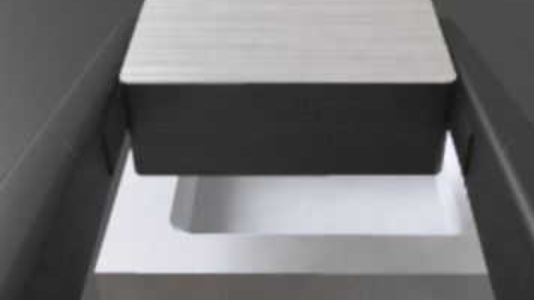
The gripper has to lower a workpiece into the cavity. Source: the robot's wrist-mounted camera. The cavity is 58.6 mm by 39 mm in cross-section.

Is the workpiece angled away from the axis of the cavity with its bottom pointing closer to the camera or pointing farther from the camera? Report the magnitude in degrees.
1° farther

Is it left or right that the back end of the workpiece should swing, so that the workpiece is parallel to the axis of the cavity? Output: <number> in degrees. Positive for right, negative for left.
0

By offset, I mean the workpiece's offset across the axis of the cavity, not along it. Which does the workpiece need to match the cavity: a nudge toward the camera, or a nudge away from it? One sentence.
It needs a nudge away from the camera.

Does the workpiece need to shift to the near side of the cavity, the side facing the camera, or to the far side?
far

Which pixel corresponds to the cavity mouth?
(318, 161)

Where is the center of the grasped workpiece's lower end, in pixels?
(288, 111)

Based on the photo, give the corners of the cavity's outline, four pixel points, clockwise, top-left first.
(199, 108), (433, 109), (465, 227), (177, 226)

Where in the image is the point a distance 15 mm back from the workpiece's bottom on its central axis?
(287, 51)

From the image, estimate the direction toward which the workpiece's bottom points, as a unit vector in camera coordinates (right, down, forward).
[0.00, 0.85, 0.53]

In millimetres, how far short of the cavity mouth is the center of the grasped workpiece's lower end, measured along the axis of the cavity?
18.2 mm

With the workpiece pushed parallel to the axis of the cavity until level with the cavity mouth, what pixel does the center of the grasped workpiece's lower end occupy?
(288, 176)

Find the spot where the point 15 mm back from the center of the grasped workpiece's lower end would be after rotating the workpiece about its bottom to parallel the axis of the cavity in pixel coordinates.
(288, 50)
